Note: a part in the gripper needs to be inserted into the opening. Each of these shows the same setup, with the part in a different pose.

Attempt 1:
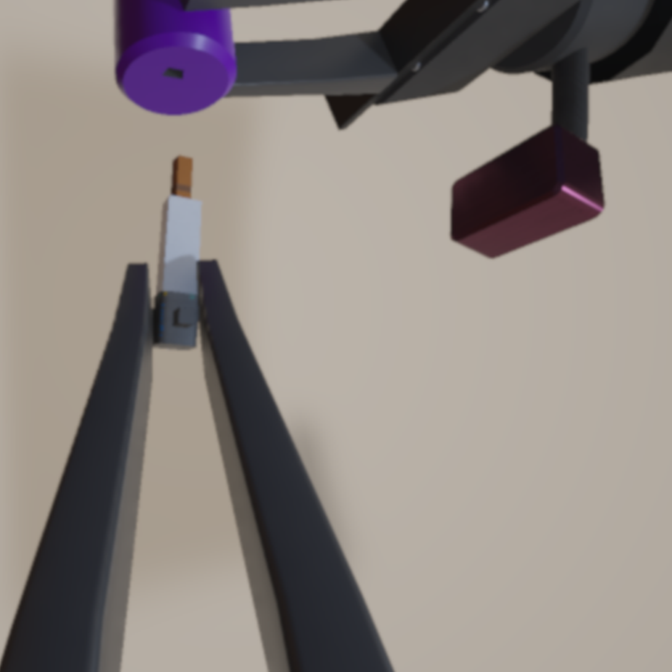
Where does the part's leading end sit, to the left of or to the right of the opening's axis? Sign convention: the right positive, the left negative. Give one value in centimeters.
0.1
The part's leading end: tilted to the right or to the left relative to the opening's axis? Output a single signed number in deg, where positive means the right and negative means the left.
6
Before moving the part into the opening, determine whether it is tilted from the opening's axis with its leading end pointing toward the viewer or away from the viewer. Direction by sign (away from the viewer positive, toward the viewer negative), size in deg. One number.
-1
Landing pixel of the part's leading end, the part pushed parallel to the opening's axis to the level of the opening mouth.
(178, 69)

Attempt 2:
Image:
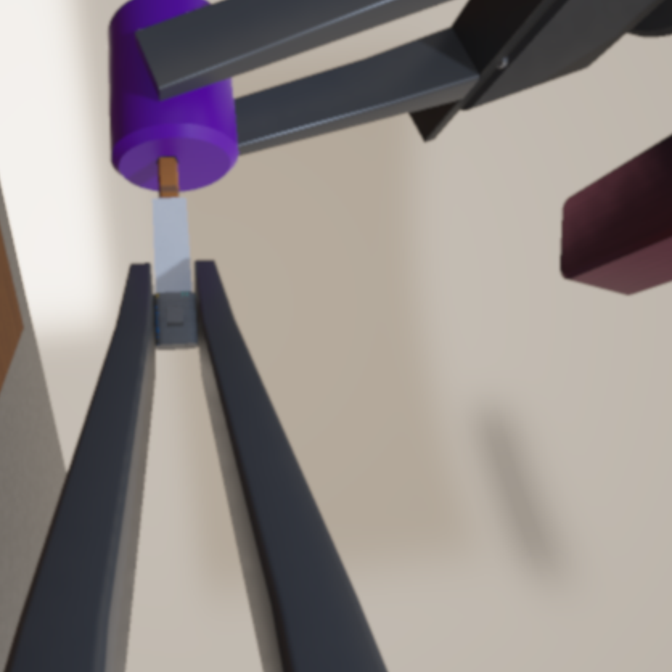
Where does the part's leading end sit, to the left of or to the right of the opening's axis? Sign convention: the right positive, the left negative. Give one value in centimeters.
0.0
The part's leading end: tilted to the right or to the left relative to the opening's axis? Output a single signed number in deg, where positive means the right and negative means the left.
0
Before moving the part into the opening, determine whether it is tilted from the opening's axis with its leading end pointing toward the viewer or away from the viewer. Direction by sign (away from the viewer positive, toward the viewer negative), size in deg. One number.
0
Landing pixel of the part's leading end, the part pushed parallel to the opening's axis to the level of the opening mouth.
(167, 159)

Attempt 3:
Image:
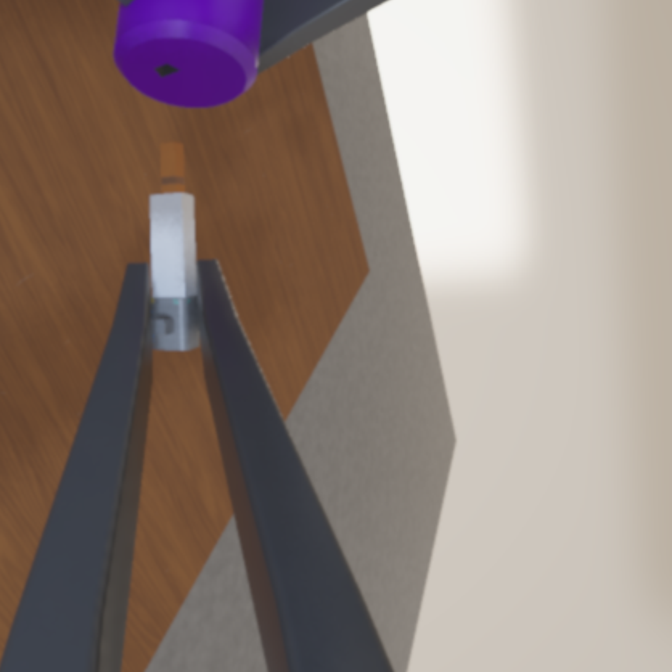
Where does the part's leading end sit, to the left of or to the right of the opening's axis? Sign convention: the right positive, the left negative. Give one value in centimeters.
0.3
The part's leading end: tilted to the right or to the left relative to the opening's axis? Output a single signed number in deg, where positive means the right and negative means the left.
-8
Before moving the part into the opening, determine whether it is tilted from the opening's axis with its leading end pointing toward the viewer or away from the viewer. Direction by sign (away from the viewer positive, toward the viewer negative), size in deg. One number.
-10
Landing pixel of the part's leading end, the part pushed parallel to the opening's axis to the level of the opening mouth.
(177, 79)

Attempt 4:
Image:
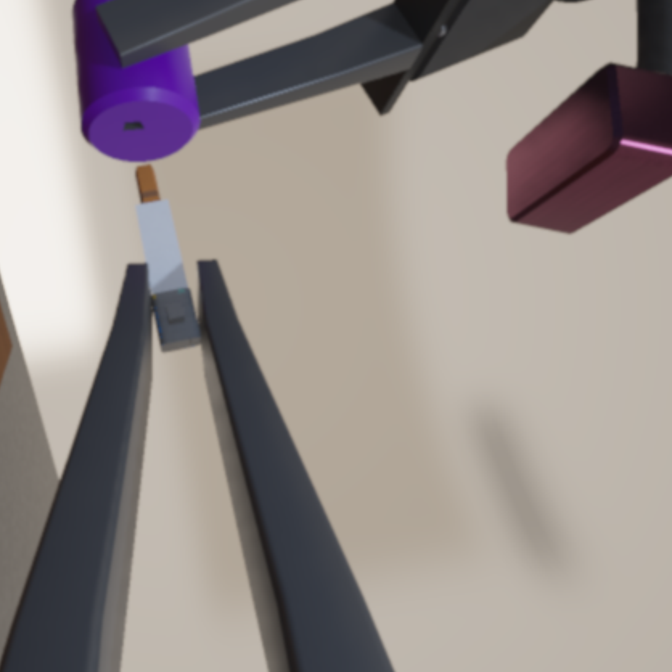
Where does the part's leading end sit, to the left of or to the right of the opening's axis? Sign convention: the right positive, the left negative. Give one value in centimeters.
0.2
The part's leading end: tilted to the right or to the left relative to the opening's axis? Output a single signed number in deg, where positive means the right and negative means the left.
-5
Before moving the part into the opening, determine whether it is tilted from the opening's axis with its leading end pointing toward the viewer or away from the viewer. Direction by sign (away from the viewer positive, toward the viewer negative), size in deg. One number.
3
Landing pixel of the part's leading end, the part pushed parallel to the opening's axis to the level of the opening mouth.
(138, 116)
